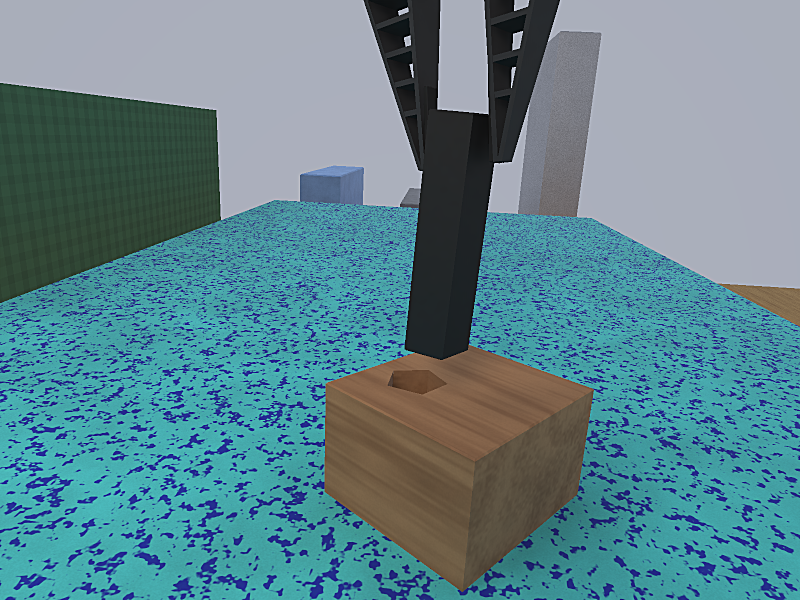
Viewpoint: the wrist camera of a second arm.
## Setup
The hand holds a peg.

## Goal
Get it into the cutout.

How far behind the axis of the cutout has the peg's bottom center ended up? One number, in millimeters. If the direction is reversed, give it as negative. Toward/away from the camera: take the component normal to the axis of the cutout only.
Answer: -36.7
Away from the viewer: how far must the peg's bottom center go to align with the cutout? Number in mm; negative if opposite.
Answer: 36.7
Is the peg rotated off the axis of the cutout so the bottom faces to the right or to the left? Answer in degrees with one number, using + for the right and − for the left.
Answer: -3
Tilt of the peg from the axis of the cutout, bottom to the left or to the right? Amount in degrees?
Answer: 3 deg left
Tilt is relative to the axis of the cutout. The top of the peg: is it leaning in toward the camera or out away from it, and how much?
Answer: In toward the camera, 2 degrees
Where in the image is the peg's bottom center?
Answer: (433, 346)
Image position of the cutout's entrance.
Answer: (415, 380)
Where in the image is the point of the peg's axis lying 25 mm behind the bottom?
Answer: (441, 281)
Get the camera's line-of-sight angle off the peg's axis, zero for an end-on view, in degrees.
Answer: 67
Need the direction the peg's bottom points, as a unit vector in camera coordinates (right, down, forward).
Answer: [-0.09, 0.94, 0.32]
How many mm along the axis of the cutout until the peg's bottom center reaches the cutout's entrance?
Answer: 30.5 mm
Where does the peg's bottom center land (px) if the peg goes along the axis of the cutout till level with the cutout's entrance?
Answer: (428, 421)
